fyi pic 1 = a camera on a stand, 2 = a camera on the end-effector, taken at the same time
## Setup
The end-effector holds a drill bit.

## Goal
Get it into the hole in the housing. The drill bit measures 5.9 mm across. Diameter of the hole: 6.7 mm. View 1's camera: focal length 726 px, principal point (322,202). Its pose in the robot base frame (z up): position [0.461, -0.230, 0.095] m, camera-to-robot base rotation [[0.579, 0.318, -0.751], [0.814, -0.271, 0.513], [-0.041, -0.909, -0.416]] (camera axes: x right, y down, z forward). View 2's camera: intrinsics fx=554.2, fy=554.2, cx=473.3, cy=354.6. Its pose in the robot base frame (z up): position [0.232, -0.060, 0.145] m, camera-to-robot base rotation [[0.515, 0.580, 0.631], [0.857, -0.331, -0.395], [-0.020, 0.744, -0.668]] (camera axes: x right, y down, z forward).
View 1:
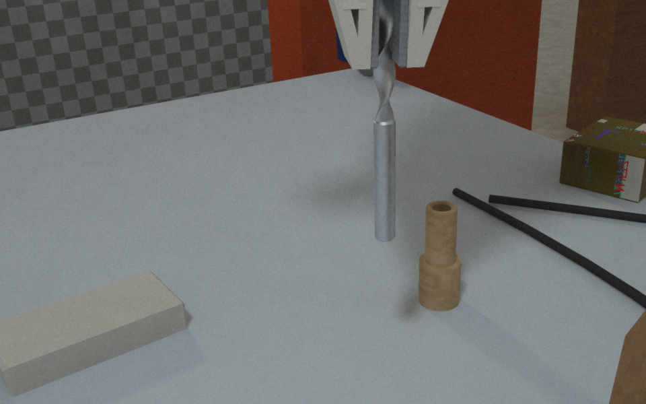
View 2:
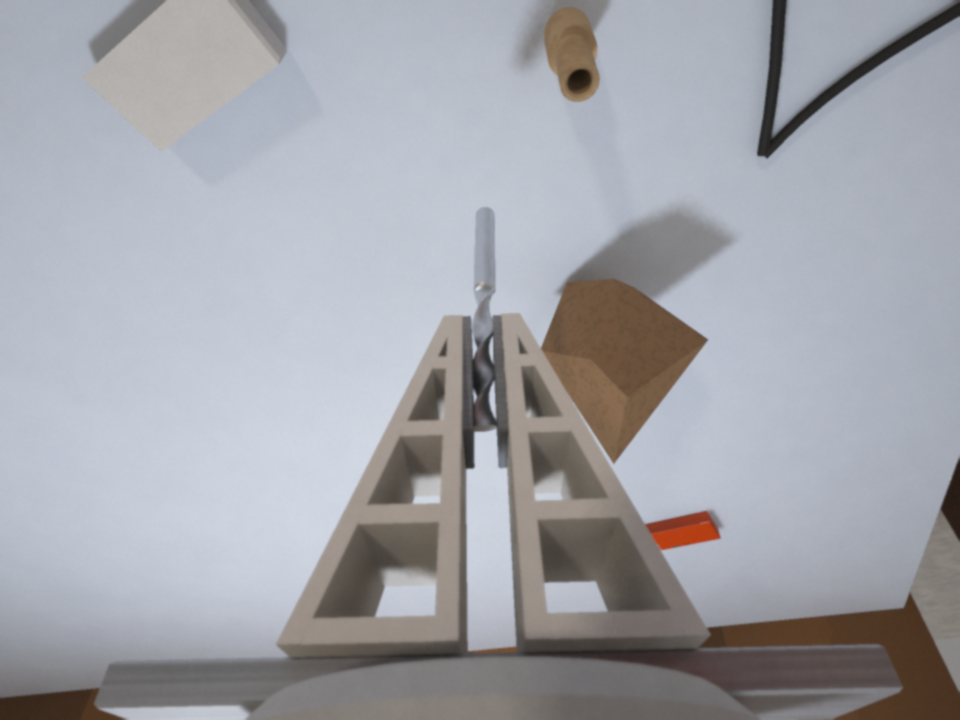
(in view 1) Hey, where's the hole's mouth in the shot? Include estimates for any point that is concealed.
(441,206)

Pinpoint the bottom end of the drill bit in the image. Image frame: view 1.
(385,238)

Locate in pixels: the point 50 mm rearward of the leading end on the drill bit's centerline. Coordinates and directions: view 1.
(384,67)

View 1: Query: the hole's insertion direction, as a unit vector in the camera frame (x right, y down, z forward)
[0.04, 0.91, 0.42]

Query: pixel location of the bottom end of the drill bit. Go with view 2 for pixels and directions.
(485,213)

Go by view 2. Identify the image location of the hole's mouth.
(579,82)

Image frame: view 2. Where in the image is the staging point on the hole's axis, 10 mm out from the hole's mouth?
(584,98)

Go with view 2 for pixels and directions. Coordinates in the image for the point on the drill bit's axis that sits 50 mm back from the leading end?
(484,329)

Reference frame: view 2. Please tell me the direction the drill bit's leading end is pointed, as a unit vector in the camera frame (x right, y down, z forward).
[0.02, -0.75, 0.67]

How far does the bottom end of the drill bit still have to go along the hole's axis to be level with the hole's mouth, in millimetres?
8.5 mm

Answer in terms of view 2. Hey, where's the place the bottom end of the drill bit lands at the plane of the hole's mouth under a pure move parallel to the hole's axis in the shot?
(485,198)

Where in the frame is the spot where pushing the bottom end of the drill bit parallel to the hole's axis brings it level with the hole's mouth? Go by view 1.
(385,263)

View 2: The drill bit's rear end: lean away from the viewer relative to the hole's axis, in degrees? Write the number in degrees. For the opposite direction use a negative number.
+0.1

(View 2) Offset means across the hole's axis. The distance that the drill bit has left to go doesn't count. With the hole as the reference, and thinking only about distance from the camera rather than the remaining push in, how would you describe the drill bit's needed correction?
Closer to the camera

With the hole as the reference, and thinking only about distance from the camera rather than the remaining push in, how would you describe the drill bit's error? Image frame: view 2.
Further from the camera than the target

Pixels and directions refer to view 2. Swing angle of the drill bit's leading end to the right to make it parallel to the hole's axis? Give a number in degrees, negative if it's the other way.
+0.1
